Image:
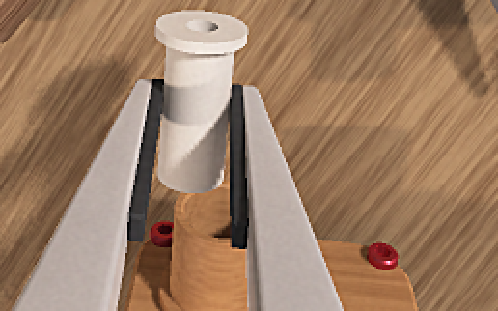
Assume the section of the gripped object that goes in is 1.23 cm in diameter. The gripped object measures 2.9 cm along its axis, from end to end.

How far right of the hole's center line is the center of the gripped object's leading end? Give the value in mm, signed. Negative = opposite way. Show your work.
Tip at (190, 174), hole at (224, 209)
Gap along the axis ≈ 11.4 mm
Pushed straight in, it lands at (187, 229)
Its miss has a component of 36.0 px left
Scale that way ≈ 5.22 px/mm
Offset = 36.0 / 5.22 = 6.9 mm
Answer: -6.9
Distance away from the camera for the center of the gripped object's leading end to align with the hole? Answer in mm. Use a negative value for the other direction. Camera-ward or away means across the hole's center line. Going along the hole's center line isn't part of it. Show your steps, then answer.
Tip at (190, 174), hole at (224, 209)
Gap along the axis ≈ 11.4 mm
Pushed straight in, it lands at (187, 229)
Its miss has a component of 22.3 px toward the camera
Scale that way ≈ 3.36 px/mm
Offset = 22.3 / 3.36 = 6.6 mm
Answer: 6.6
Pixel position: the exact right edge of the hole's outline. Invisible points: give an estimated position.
(264, 213)
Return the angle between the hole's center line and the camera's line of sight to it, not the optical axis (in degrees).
55°
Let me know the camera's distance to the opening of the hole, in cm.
17.2 cm
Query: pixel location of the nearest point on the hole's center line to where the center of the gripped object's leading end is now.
(228, 157)
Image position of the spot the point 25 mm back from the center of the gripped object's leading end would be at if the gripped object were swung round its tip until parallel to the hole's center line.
(198, 49)
